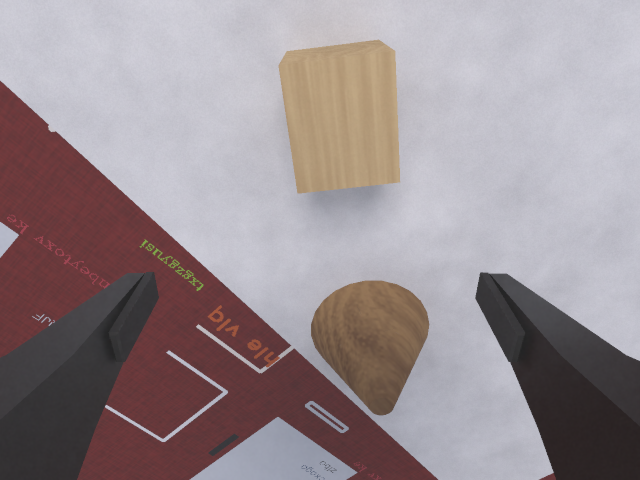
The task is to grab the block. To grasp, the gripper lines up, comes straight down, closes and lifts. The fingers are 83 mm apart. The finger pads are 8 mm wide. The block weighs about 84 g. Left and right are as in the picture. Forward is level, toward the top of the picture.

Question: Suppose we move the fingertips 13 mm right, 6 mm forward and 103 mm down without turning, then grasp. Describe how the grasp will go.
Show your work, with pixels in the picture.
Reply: Open fingertips: (253, 148) and (438, 149)
Their height above the table: 46 mm
Way in: clear.
The fingers overlap it by 9 mm from their tips.
Width at the pads: 47 mm
Once gripped, the pads press on it about 5° from head-on.
Weight: about 84 g
Center of mass: (340, 112), 12 mm horizontally from the middle of where it's gripped
The pads can hold that.
Answer: It's held firmly, and lifts cleanly.

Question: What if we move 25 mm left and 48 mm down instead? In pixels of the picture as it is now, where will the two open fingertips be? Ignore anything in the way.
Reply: (128, 210) and (365, 210)

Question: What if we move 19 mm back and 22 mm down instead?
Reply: (187, 297) and (447, 297)

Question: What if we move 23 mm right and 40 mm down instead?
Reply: (263, 218) and (509, 219)
